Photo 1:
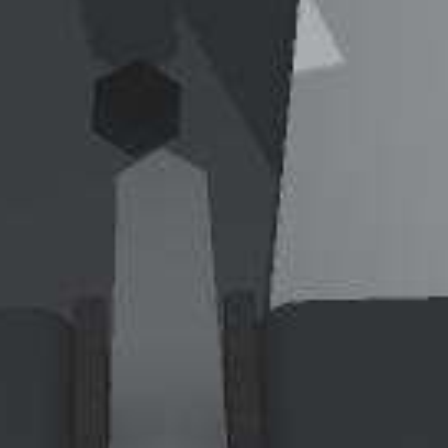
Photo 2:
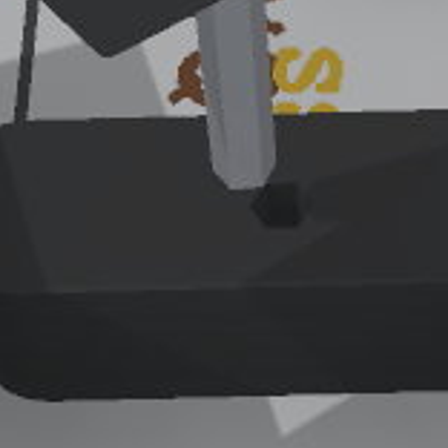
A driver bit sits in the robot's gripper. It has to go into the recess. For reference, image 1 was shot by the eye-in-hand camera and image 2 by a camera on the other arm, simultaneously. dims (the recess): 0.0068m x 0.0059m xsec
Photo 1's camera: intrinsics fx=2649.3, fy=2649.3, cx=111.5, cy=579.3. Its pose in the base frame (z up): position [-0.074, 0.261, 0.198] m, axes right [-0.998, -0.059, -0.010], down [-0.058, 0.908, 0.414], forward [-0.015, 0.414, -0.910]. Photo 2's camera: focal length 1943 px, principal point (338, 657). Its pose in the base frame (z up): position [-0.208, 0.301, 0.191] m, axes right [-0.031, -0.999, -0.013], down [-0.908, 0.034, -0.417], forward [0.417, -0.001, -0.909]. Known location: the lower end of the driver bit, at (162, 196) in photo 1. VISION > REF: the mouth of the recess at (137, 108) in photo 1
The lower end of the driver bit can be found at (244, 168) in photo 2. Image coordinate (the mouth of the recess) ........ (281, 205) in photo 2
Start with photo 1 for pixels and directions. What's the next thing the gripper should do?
Twist the driver bit 6 degrees clockwise, as seen from its rear end. Move the driver bit 1.7 mm left and 3.5 mm up in the image. Then slide it straight in.
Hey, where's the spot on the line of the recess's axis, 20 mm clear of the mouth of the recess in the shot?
(136, 192)
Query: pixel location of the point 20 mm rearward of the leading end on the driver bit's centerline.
(164, 293)
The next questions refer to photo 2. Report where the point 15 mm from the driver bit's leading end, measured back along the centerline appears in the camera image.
(235, 67)
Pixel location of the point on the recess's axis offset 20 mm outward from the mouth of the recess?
(272, 76)
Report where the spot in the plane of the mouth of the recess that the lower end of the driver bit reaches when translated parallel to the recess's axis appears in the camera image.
(249, 220)
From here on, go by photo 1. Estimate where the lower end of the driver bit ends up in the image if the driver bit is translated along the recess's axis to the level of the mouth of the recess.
(161, 160)
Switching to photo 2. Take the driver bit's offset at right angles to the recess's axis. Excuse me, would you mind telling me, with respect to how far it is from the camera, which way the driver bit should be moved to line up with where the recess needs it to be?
Farther from the camera
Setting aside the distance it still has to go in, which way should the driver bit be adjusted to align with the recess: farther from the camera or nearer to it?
Farther
